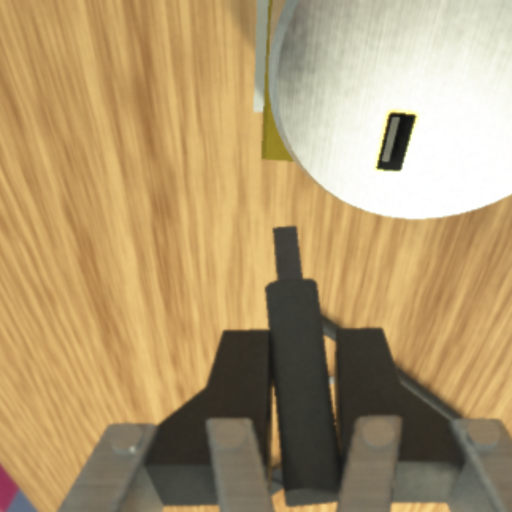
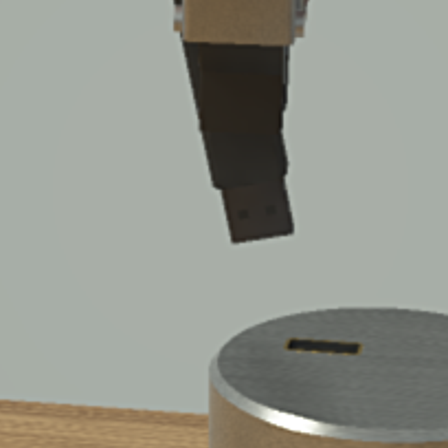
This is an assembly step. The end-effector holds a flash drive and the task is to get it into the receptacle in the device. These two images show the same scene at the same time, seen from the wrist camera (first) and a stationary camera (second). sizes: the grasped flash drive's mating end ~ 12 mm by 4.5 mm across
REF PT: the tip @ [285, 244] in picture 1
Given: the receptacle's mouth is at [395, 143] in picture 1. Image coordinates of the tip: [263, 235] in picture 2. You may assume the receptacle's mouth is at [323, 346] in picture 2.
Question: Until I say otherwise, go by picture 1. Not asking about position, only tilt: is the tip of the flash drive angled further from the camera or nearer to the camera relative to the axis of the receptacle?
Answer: Nearer
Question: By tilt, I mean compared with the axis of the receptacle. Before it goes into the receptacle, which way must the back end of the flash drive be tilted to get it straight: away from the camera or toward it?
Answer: The back end must be tilted 11.8° toward the camera.
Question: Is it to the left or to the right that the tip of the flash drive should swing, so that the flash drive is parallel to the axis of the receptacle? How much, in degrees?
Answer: 4.3° right
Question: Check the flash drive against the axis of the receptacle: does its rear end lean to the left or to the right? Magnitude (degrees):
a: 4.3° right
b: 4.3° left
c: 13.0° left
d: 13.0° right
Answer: a
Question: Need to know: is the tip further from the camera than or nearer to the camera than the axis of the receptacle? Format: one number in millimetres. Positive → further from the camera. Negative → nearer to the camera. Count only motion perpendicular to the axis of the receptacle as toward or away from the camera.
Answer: 10.2
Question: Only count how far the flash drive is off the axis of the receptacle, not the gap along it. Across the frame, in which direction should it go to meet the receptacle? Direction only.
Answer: right
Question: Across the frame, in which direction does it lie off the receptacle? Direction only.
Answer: left
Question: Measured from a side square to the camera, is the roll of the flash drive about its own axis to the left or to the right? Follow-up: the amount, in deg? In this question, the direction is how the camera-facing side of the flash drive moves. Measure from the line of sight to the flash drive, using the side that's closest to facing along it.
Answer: 2.3° right
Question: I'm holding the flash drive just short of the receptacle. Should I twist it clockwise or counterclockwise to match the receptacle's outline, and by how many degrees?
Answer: Clockwise, 6.0 degrees.
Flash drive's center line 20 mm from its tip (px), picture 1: [295, 336]
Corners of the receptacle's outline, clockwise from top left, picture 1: [388, 111], [417, 113], [401, 172], [375, 170]
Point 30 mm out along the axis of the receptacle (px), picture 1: [412, 257]
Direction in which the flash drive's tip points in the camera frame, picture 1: [-0.10, -0.92, 0.37]
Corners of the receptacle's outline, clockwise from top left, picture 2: [290, 339], [360, 344], [357, 354], [286, 349]
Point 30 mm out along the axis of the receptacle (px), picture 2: [327, 185]
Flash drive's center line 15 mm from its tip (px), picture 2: [248, 162]
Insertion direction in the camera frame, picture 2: [-0.01, 0.96, 0.27]
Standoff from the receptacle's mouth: 14.0 mm
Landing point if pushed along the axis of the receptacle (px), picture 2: [262, 305]
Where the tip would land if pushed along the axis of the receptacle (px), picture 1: [285, 196]
